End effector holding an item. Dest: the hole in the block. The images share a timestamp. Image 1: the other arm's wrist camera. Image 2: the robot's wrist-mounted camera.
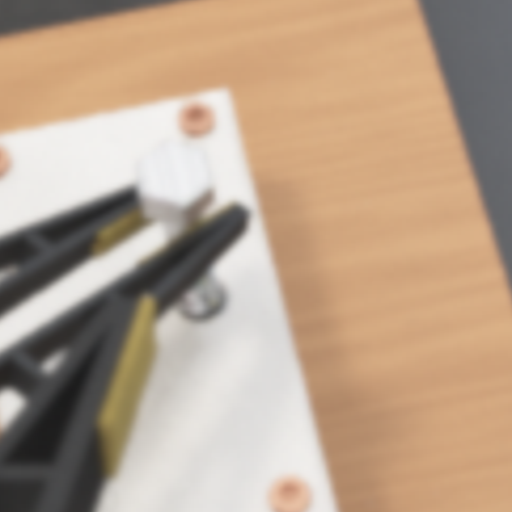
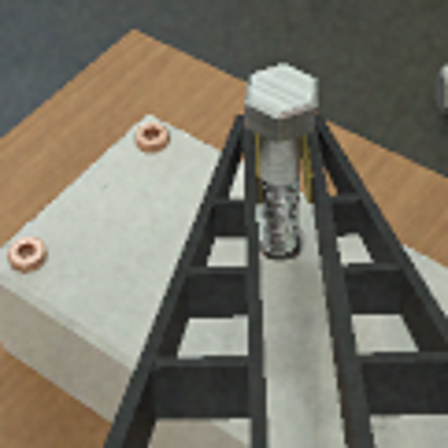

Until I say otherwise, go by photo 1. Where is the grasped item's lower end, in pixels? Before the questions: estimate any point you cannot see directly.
(199, 297)
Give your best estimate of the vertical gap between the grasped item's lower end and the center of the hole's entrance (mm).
0 mm
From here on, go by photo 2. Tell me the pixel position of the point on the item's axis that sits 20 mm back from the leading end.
(280, 151)
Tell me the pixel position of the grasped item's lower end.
(278, 240)
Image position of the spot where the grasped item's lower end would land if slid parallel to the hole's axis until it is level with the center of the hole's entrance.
(278, 240)
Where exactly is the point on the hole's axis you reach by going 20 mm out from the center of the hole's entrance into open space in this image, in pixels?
(281, 151)
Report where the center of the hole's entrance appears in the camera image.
(280, 240)
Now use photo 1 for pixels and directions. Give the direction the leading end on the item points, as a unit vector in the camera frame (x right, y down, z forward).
[-0.02, 0.49, 0.87]
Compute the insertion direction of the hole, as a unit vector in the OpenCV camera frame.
[-0.02, 0.49, 0.87]
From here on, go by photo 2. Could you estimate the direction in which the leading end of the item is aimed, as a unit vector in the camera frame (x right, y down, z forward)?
[0.01, 0.70, 0.71]
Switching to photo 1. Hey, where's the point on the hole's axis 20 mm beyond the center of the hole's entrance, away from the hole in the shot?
(185, 223)
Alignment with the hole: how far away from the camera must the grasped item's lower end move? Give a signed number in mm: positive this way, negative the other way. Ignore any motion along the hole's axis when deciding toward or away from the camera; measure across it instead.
0
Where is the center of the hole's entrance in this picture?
(201, 298)
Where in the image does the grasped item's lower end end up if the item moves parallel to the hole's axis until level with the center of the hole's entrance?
(199, 297)
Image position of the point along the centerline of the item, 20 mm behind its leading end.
(183, 222)
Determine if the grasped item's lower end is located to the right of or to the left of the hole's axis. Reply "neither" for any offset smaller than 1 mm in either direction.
neither
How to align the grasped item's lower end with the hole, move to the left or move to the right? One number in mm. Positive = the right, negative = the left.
0
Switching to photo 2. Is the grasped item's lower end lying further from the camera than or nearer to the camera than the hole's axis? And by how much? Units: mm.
0 mm
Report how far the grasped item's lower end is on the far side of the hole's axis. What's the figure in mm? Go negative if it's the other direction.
0
